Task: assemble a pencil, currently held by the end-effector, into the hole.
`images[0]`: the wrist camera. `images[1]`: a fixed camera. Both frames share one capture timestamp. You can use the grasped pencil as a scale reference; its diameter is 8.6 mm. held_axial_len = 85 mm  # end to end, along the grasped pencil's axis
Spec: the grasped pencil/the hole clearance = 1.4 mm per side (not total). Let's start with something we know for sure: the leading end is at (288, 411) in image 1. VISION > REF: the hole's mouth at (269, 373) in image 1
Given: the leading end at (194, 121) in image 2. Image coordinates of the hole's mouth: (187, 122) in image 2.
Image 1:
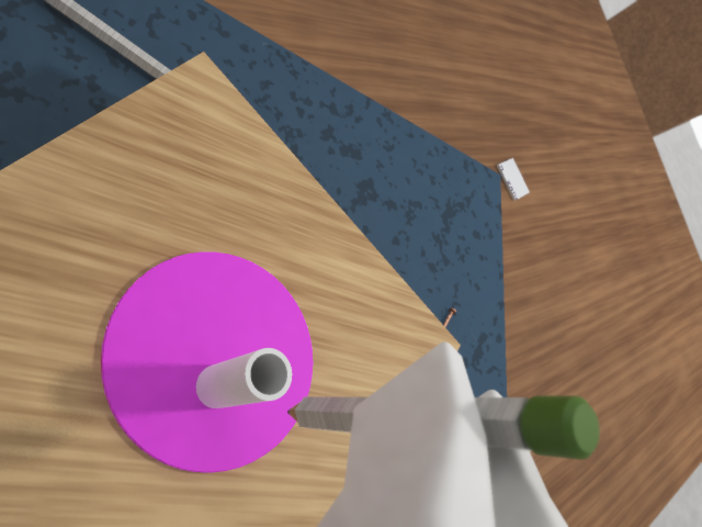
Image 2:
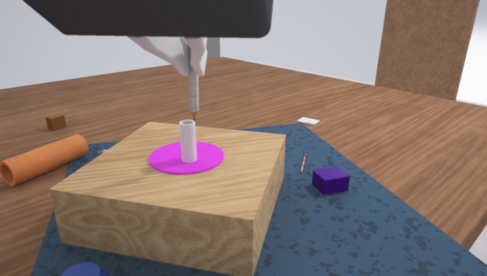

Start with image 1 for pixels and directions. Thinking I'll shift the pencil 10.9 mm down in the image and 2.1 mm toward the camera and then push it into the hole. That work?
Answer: No. That move goes the wrong way. Tilt the pencil's rear end 4 deg up in the image, pivoting on its leading end. Shift the pencil 10.9 mm up in the image and 2.1 mm toward the camera. Then guide it straight in.
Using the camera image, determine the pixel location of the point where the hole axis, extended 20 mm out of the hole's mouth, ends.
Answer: (306, 365)
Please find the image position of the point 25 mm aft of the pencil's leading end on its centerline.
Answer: (341, 414)
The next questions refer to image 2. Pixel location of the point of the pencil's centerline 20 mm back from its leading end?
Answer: (193, 100)
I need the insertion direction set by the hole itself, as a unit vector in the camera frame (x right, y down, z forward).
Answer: [-0.01, 0.93, 0.38]
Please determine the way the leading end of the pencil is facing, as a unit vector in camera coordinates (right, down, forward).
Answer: [-0.04, 0.90, 0.44]
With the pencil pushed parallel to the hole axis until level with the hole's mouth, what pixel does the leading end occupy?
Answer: (194, 125)
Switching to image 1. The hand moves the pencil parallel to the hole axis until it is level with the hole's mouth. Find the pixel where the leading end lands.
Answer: (281, 412)
